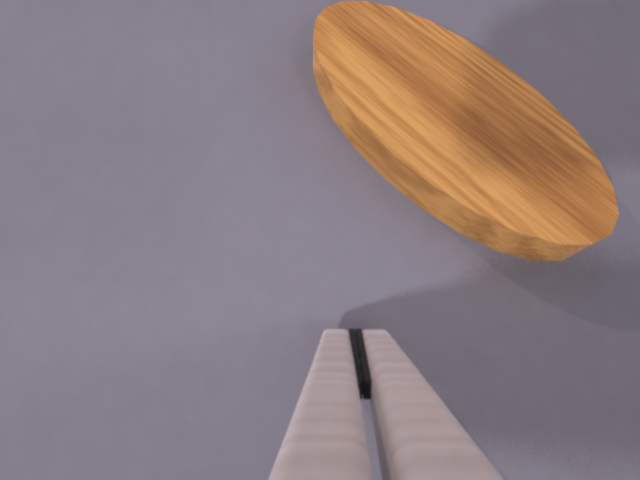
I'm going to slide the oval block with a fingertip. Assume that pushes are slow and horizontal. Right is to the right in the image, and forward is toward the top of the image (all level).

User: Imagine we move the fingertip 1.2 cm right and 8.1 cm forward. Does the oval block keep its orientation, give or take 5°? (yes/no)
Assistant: no

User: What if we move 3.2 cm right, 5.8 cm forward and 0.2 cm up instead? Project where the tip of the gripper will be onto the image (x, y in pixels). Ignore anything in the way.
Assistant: [452, 142]

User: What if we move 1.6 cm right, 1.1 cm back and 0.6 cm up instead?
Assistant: [424, 379]
